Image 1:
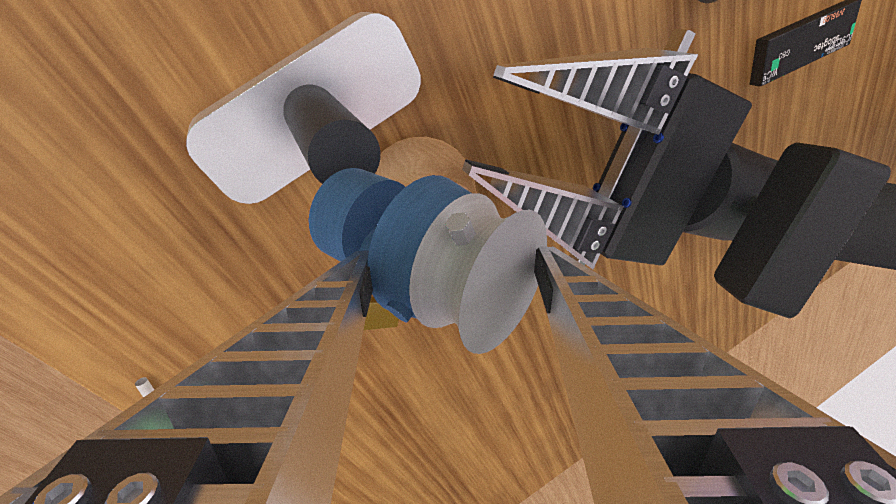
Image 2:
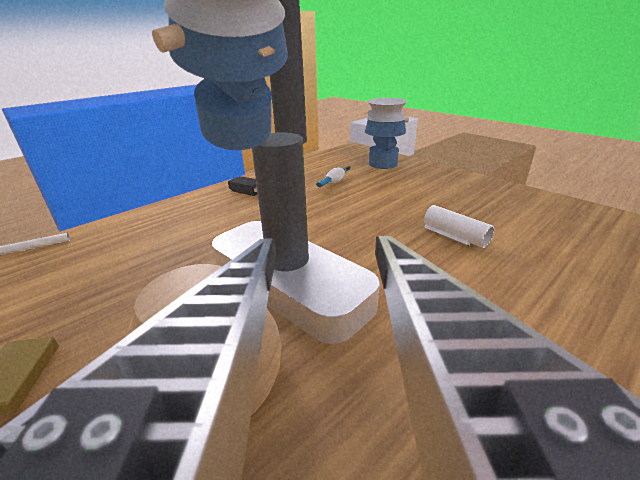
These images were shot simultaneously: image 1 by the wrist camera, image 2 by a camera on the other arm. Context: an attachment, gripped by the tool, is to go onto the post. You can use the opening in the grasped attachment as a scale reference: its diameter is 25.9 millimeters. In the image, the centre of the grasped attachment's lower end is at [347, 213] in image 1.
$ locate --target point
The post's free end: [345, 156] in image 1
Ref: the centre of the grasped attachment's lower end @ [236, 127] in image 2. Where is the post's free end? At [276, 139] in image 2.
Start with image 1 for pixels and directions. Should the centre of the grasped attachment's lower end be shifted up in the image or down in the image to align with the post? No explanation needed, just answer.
up

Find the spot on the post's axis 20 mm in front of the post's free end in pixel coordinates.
[360, 176]

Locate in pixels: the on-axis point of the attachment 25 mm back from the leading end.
[400, 236]

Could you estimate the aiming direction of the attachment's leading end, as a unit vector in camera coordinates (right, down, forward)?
[-0.76, -0.33, 0.56]

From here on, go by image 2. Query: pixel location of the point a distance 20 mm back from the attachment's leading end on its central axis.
[233, 85]

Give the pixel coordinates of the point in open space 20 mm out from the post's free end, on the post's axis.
[272, 92]

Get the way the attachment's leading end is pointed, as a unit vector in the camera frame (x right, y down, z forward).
[-0.12, 0.57, 0.81]

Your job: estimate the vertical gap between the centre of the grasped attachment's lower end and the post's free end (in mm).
6.6 mm

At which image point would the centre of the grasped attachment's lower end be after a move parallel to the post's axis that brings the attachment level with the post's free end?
[238, 142]

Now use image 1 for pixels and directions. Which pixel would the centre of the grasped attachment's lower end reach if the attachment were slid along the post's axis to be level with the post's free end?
[343, 205]
